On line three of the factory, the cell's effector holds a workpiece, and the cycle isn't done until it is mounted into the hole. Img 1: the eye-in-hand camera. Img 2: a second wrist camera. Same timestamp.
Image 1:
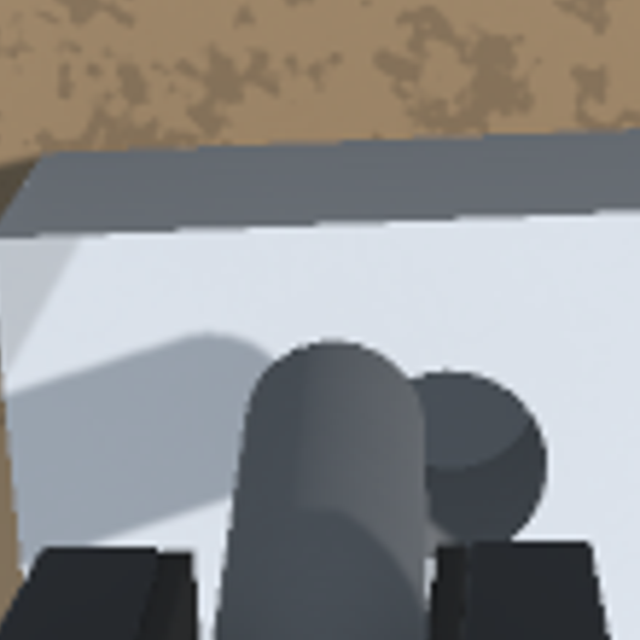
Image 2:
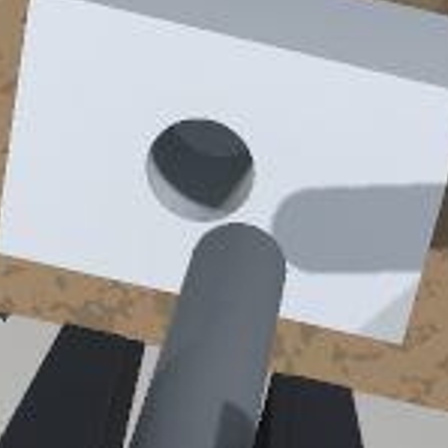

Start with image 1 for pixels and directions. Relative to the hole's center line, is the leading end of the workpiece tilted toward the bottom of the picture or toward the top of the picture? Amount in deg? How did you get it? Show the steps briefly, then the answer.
Leading end at (334, 422)
30 mm back along its center line: (323, 613)
If it were straight, that would be at (313, 591)
The difference has a component of 22.1 px toward the bottom of the picture
At about 20.64 px/mm, that's 22.1 / 20.64 = 1.1 mm
Its back end leans asin(1.1 / 30) = 2° that way, so its leading end points toward the top of the picture
Final answer: 2° up

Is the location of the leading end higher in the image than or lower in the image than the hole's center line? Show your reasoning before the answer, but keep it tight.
Leading end at (334, 422), hole at (450, 466)
Gap along the axis ≈ 9.1 mm
Pushed straight in, it lands at (340, 381)
Its miss has a component of 86.3 px toward the top of the picture
Scale that way ≈ 16.82 px/mm
Offset = 86.3 / 16.82 = 5.1 mm
Final answer: Higher

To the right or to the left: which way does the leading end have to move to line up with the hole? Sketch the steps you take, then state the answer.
Leading end at (334, 422), hole at (450, 466)
Gap along the axis ≈ 9.1 mm
Pushed straight in, it lands at (340, 381)
Its miss has a component of 107.7 px to the left
Scale that way ≈ 17.35 px/mm
Offset = 107.7 / 17.35 = 6.2 mm
Final answer: Right
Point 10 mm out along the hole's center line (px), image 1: (450, 515)
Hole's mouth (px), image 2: (200, 171)
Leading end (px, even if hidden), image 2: (239, 264)
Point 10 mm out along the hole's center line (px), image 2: (189, 206)
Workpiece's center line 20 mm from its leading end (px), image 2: (218, 345)
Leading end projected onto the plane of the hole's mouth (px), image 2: (246, 230)
